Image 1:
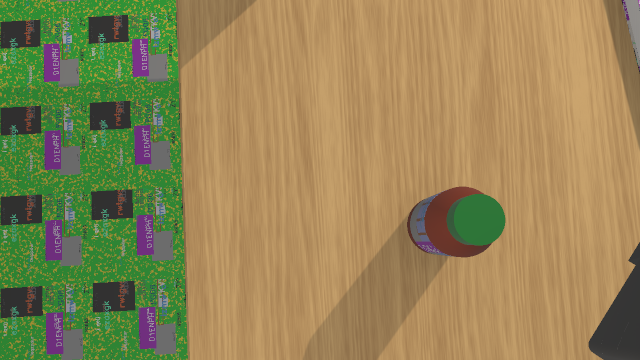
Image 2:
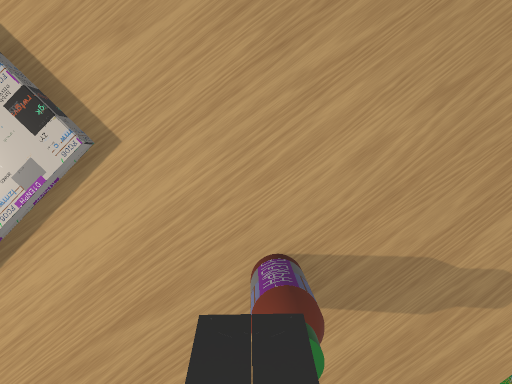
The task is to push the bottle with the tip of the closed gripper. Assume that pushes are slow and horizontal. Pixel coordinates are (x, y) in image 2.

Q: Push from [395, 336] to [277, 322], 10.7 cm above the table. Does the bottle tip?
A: Yes
